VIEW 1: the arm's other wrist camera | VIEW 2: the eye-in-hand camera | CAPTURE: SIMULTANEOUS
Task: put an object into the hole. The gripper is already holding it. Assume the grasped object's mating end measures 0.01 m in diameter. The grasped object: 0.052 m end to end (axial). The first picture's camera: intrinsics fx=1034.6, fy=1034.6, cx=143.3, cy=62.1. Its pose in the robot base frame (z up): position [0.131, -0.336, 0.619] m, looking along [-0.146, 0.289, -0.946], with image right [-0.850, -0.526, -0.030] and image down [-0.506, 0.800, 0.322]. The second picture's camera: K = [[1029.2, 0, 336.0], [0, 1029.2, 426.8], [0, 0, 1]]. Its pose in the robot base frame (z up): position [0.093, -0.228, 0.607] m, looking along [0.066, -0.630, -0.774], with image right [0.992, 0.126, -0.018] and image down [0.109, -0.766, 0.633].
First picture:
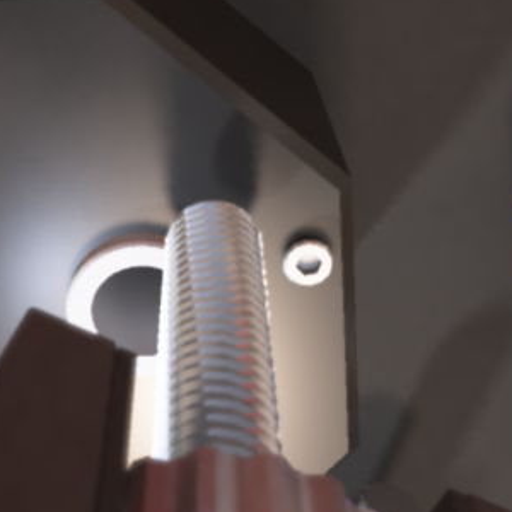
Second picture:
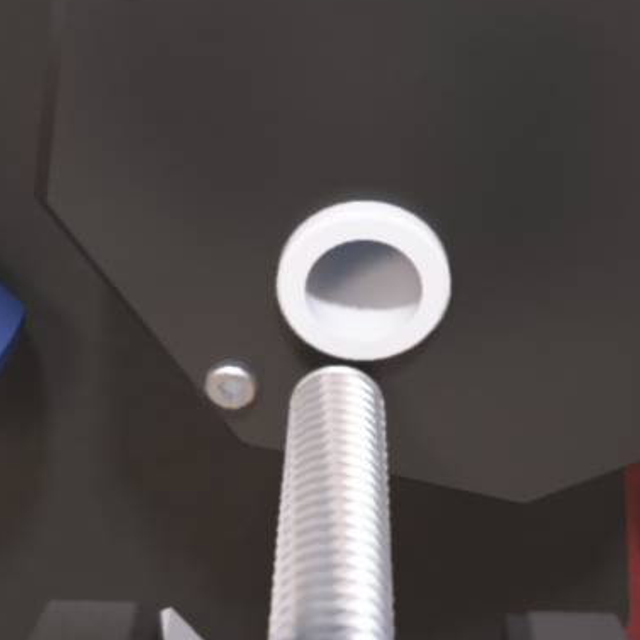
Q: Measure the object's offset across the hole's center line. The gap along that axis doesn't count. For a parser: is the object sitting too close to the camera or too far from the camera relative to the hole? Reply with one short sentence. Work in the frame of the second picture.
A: It is too far from the camera.

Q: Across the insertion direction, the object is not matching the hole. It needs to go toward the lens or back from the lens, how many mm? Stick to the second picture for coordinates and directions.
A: Toward the lens, 12.3 mm.

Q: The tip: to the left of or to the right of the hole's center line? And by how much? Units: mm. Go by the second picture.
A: 2.5 mm left

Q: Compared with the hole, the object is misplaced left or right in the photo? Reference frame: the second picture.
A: Left

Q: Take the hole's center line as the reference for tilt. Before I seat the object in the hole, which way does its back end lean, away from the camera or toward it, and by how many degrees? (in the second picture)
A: Toward the camera, by 3 degrees.

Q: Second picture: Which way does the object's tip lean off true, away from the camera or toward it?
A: Away
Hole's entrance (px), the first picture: [143, 311]
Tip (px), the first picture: [213, 239]
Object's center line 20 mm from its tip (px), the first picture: [215, 359]
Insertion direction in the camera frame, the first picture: [0.03, -0.32, 0.95]
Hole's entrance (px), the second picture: [363, 291]
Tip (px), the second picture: [337, 403]
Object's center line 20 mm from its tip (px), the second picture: [333, 534]
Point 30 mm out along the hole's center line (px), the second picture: [364, 504]
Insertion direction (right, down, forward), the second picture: [0.02, -0.63, 0.77]
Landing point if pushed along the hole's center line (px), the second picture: [337, 392]
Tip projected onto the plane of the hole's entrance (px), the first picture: [212, 229]
